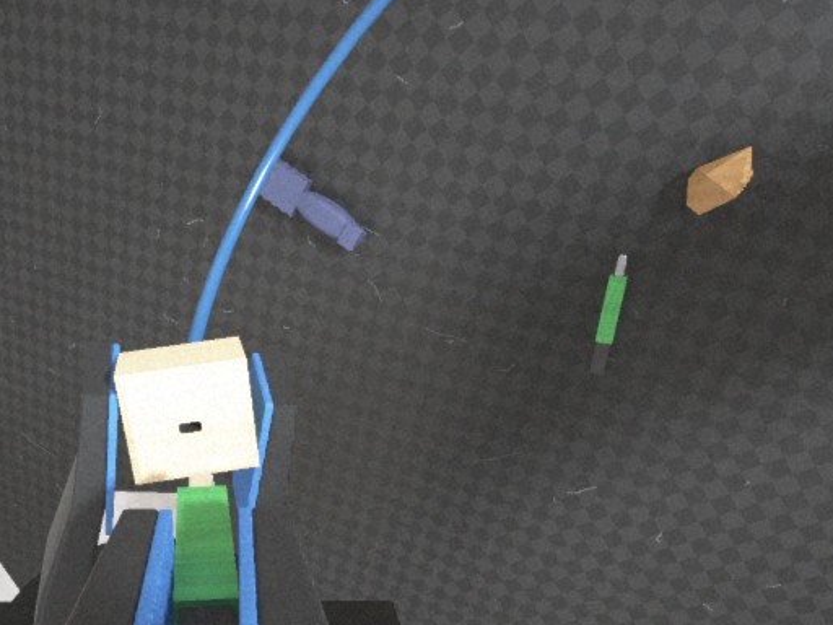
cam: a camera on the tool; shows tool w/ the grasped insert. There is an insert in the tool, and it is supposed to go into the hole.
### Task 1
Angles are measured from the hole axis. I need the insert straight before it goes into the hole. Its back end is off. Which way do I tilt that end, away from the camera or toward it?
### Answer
Away from the camera.
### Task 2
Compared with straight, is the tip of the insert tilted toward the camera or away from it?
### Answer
The tip is tilted 2° away from the camera.
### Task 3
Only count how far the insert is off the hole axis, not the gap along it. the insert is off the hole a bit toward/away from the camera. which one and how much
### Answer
away, 2.1 mm
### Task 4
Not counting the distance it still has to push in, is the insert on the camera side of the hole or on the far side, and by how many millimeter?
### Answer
On the far side, 2.1 mm.
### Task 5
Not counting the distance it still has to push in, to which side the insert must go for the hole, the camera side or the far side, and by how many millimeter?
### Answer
To the camera side, 2.1 mm.
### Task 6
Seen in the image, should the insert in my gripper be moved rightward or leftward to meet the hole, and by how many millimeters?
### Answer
Leftward, 1.1 mm
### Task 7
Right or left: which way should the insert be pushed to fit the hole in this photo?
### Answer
It should be pushed to the left.
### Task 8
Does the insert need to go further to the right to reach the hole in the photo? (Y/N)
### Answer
N
